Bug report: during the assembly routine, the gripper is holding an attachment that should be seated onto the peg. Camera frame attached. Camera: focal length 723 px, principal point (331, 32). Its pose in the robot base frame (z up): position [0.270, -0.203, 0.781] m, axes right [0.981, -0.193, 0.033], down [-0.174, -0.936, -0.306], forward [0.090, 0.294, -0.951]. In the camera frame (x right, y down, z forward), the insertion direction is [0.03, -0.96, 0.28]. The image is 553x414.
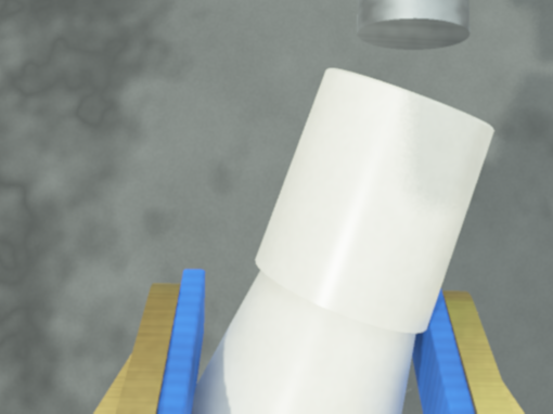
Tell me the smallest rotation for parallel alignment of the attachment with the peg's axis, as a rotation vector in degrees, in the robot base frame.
[-9, 2, 18]

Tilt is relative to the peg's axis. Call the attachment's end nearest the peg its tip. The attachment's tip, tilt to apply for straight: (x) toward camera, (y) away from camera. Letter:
y

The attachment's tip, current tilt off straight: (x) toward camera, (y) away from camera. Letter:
x

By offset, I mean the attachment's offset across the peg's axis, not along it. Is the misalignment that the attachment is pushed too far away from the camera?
Yes

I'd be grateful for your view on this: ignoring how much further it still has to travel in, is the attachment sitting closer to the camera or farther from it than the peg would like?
farther

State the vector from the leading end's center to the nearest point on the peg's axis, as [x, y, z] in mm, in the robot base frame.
[0.2, -0.1, 1.6]

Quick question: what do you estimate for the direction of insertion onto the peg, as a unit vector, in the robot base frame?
[0.22, 0.97, 0.02]

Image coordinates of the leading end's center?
(409, 98)

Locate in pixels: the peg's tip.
(413, 35)

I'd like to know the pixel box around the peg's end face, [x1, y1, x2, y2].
[357, 18, 469, 49]

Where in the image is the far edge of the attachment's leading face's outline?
(412, 105)

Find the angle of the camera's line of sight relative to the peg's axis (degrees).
74°

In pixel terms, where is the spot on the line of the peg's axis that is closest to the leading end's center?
(413, 95)

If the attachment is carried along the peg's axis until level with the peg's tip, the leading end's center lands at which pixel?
(409, 39)

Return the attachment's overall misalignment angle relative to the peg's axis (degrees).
21°
